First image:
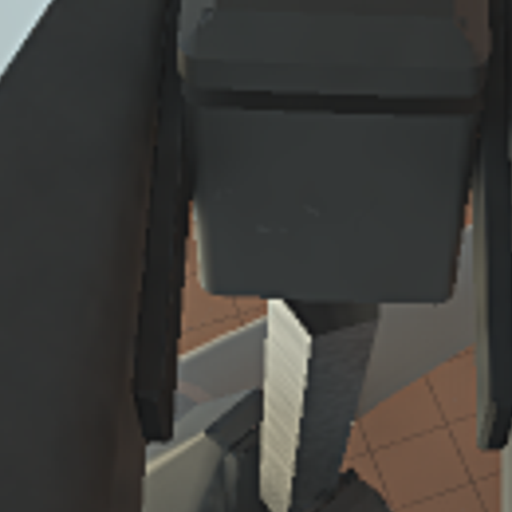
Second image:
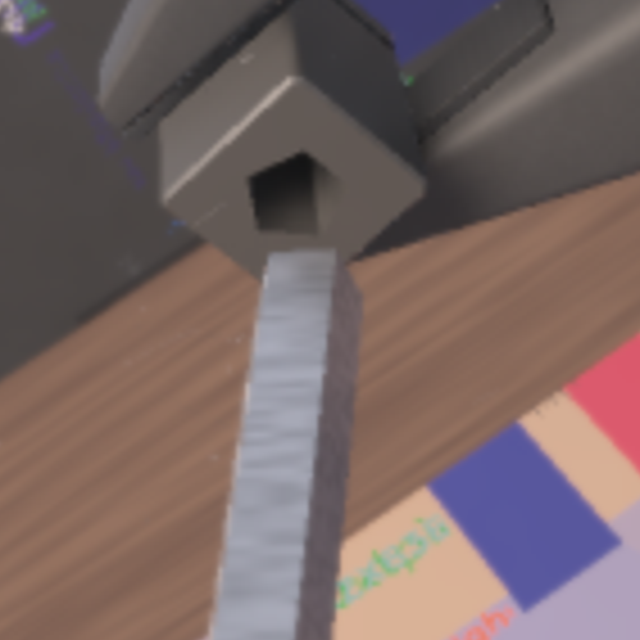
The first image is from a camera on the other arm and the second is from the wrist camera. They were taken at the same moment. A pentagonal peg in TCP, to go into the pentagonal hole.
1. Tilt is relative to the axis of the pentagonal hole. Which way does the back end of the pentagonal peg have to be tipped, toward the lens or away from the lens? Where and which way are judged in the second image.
Toward the lens
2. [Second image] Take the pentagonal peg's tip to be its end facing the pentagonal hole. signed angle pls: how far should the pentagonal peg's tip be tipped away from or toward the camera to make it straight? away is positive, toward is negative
+5°
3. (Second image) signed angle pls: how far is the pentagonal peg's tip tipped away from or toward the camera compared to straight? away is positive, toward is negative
-5°
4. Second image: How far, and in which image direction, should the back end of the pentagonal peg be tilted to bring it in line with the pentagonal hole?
9° to the right
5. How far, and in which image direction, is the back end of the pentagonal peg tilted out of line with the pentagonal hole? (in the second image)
9° to the left
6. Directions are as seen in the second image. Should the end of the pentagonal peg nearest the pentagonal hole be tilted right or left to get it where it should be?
left
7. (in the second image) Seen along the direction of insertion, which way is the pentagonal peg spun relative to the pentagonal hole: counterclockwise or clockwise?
It's spun clockwise.
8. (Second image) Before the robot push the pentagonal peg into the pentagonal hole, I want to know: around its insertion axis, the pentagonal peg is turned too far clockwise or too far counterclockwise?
Too far clockwise
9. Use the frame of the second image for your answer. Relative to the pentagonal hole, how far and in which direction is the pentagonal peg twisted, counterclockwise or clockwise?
It's twisted 20° clockwise.
